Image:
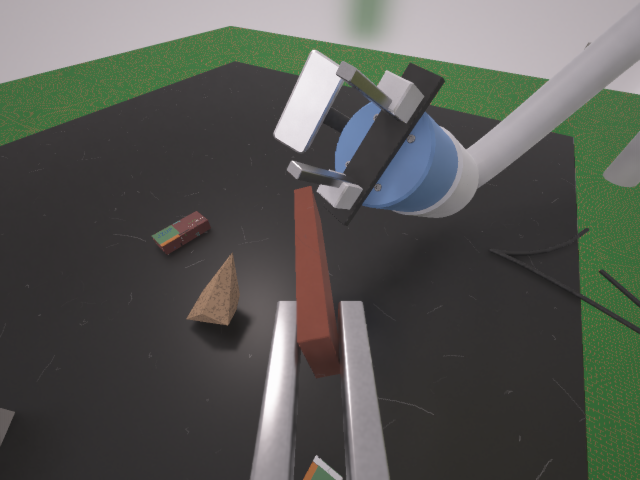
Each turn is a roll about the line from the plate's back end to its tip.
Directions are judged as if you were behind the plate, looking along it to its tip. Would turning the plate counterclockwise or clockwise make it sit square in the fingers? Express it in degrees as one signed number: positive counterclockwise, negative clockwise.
-13

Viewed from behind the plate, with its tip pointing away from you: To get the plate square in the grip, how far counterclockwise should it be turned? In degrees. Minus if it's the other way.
-13

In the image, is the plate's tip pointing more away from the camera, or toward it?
Away

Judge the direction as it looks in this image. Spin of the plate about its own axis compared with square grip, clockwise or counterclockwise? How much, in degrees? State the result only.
Counterclockwise, 13 deg
